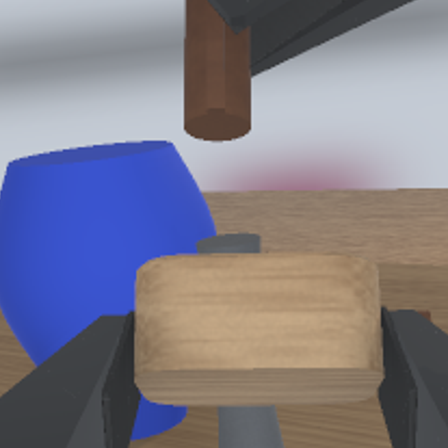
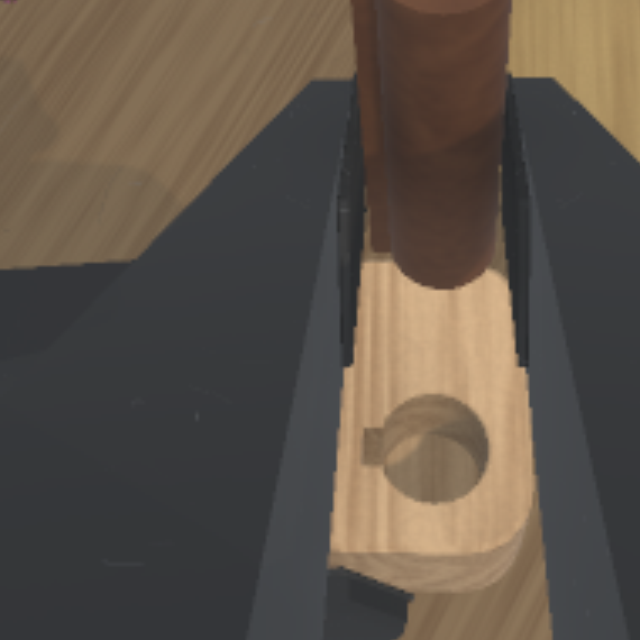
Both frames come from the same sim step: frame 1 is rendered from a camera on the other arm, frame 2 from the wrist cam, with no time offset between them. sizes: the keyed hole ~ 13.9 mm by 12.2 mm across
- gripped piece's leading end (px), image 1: (217, 127)
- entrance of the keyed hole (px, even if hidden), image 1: (295, 287)
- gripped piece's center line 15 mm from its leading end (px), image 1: (217, 42)
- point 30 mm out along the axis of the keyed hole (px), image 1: (289, 107)
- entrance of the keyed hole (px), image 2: (433, 446)
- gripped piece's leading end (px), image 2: (442, 240)
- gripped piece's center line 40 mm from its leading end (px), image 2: (443, 6)
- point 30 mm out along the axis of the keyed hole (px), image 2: (444, 335)
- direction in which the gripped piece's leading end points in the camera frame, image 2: [0.03, 0.59, 0.81]
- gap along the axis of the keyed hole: 26.7 mm
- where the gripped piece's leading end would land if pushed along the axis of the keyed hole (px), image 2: (433, 347)
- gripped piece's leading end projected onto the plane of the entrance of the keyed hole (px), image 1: (218, 288)
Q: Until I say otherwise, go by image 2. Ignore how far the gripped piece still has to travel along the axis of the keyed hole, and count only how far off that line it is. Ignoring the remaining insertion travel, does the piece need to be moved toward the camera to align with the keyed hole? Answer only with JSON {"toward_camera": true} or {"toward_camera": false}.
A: {"toward_camera": true}
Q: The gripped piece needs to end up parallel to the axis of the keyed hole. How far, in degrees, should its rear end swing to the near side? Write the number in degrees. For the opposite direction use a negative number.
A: -0.2
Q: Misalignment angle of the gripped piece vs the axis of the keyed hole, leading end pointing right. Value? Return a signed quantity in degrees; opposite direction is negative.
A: 2.2
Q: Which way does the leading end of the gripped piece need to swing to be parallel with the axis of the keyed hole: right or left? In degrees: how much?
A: left, 2.2°
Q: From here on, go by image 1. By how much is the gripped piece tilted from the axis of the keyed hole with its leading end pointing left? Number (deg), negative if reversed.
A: 0.0
